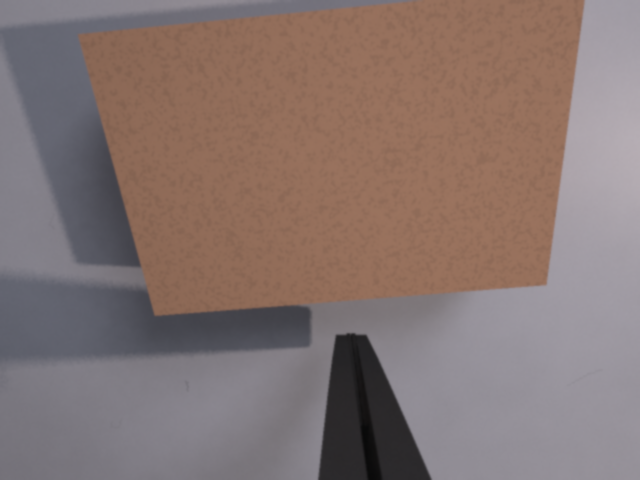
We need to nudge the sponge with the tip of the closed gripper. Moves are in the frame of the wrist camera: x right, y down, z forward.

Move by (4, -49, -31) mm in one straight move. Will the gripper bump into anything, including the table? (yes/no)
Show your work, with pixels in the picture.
Path of the gripper's tip: (349, 353) to (376, 173)
Height above the table: 13 mm to 25 mm
After 18 mm, a finger hits the sponge at (339, 300).
Answer: yes

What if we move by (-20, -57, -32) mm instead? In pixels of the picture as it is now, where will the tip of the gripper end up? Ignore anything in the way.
(272, 138)

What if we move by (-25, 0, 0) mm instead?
(266, 353)

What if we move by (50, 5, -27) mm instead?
(569, 408)
